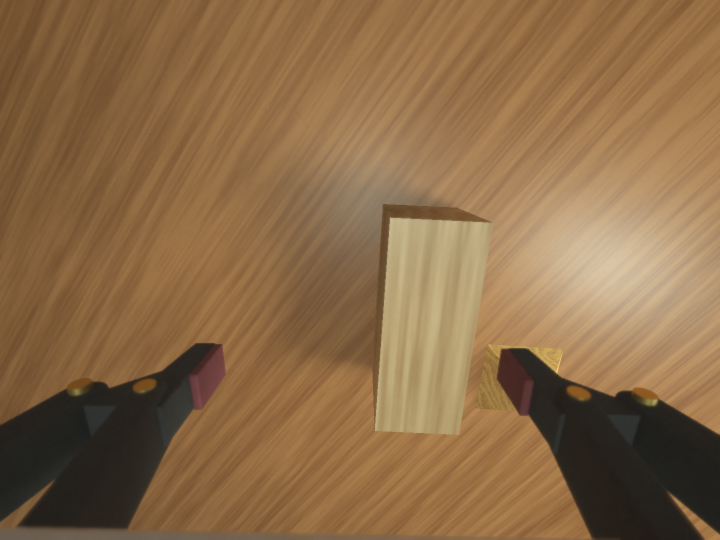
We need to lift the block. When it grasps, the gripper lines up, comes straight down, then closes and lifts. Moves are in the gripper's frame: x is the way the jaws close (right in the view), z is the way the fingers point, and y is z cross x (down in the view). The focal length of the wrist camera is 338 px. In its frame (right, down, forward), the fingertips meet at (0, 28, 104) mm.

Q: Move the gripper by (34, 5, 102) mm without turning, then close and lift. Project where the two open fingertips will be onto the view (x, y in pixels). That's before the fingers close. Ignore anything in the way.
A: (349, 274) and (489, 277)

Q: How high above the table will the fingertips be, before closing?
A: 16 mm

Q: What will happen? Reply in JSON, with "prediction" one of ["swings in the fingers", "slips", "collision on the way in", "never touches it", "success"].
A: {"prediction": "success"}
